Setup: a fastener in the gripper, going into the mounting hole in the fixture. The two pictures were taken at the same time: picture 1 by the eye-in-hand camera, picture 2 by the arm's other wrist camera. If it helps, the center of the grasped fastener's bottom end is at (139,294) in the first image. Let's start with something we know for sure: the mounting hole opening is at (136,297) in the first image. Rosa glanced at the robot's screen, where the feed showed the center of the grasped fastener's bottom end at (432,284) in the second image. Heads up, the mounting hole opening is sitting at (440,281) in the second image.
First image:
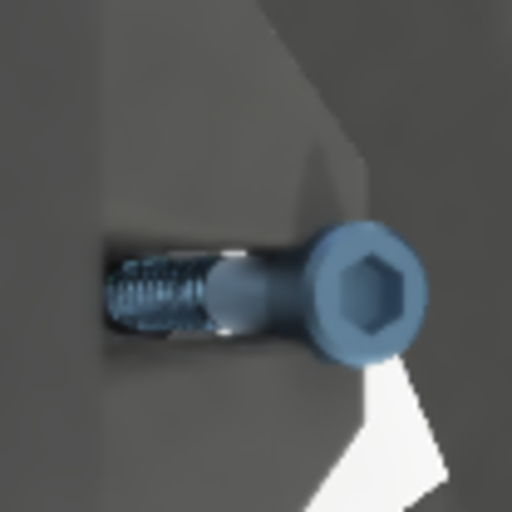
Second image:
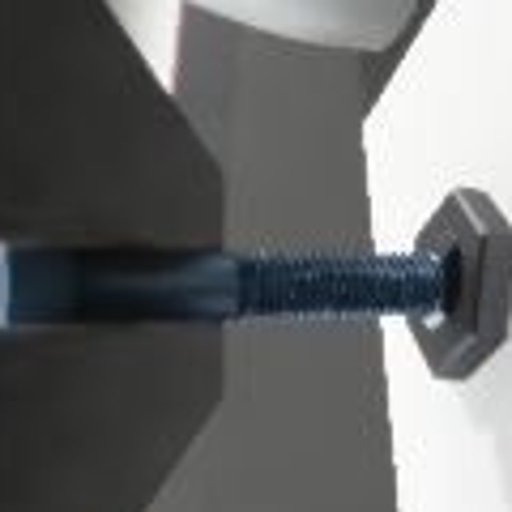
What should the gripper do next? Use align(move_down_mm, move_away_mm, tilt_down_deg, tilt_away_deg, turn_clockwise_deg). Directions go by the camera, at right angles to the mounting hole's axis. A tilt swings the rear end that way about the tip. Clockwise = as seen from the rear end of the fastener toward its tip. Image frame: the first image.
align(0.4, 0.1, 6, 2, 0)
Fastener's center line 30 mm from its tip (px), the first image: (319,294)
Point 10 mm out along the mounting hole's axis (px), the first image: (186,311)
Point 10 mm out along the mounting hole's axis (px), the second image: (336,269)
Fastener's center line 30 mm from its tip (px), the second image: (85,284)
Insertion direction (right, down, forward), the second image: [0.90, 0.11, 0.43]
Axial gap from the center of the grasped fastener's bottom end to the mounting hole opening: 1 mm
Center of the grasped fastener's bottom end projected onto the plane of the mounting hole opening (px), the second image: (440,285)
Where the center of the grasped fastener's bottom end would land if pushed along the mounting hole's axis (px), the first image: (135,293)
